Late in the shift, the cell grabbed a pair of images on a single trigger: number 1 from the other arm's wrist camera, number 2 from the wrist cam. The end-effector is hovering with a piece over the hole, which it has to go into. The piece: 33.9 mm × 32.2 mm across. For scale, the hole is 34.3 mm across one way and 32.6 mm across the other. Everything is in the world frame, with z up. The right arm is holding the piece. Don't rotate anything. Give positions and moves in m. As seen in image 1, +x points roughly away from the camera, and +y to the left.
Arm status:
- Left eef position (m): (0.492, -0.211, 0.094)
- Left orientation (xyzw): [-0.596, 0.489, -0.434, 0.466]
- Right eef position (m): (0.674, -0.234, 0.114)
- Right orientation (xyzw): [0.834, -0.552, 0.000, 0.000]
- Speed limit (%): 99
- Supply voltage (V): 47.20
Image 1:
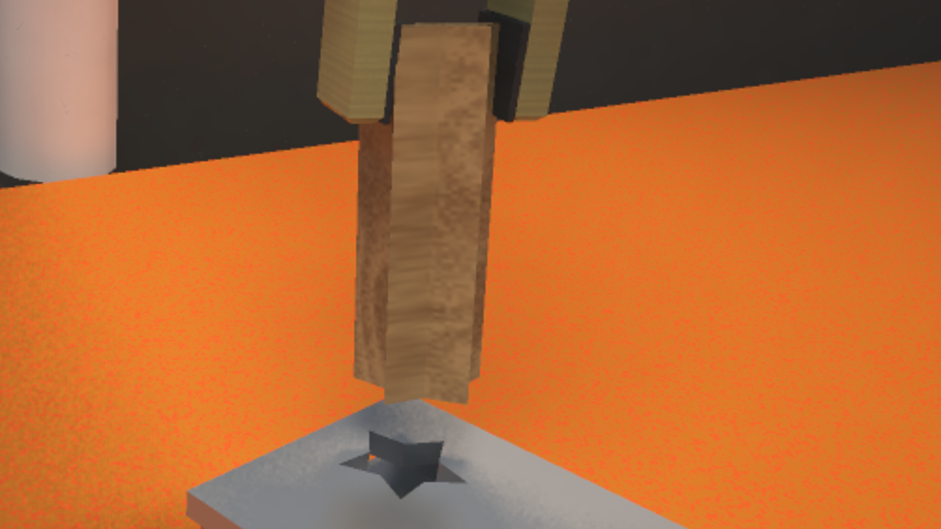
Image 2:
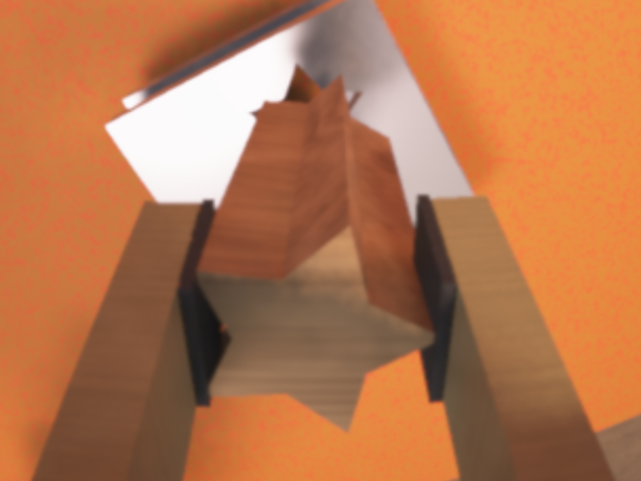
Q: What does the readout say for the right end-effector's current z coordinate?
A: 0.114
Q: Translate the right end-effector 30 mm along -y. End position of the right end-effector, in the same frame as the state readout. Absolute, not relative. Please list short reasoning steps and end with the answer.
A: Now at (0.674, -0.234, 0.114)
Move by (0.000, -0.030, 0.000)
x: 0.674 + 0.000 = 0.674
y: -0.234 - 0.030 = -0.264
z: 0.114 + 0.000 = 0.114
Final answer: (0.674, -0.264, 0.114)
